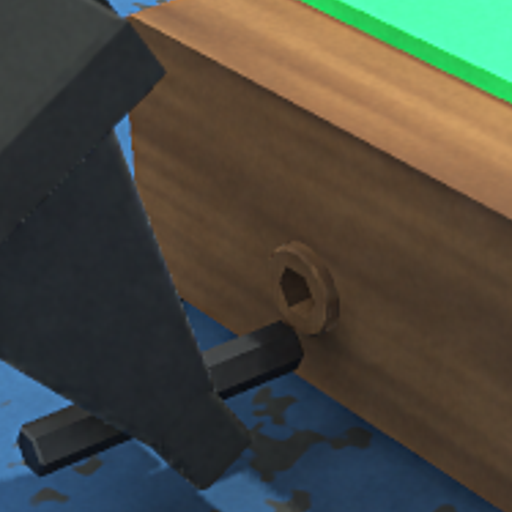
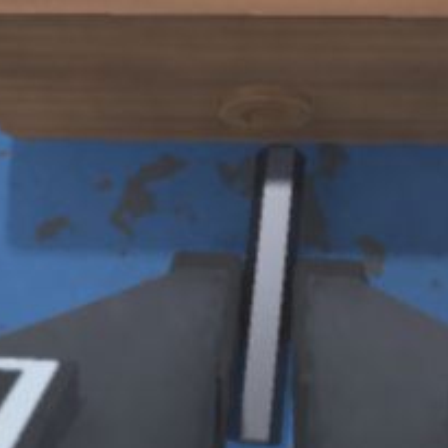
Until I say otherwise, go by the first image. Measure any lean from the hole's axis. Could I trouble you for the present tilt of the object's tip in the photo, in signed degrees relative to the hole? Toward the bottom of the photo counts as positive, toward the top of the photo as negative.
+3.2°

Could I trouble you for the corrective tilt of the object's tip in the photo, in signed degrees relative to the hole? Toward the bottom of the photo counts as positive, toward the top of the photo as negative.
-3.2°

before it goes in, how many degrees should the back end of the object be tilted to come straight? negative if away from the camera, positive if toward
+4.1°

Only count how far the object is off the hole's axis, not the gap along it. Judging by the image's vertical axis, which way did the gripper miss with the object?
Down

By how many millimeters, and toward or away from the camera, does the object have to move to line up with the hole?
2 mm toward the camera.

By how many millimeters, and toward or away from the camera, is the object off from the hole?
2 mm away from the camera.

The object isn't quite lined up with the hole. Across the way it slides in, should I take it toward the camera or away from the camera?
toward
